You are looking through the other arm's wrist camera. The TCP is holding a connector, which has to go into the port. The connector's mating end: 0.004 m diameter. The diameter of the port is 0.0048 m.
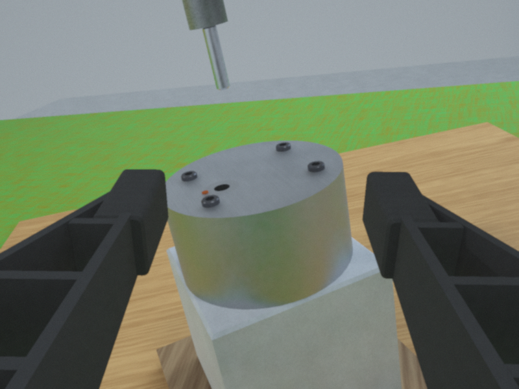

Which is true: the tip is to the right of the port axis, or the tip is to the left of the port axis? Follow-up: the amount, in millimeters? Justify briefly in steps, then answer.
Tip at (223, 89), port at (221, 187)
Gap along the axis ≈ 26.4 mm
Pushed straight in, it lands at (240, 171)
Its miss has a component of 22.0 px to the right
Scale that way ≈ 3.31 px/mm
Offset = 22.0 / 3.31 = 6.6 mm
Final answer: Right, 6.6 mm
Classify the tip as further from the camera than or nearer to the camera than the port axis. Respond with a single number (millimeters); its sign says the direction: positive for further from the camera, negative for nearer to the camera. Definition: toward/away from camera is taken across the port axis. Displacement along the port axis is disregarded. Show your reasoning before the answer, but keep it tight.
Tip at (223, 89), port at (221, 187)
Gap along the axis ≈ 26.4 mm
Pushed straight in, it lands at (240, 171)
Its miss has a component of 11.5 px further from the camera
Scale that way ≈ 1.24 px/mm
Offset = 11.5 / 1.24 = 9.3 mm
Final answer: +9.3
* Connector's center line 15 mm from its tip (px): (211, 36)
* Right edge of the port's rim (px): (229, 186)
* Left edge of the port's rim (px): (213, 189)
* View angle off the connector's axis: 79°
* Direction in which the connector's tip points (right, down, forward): [0.20, 0.90, 0.39]
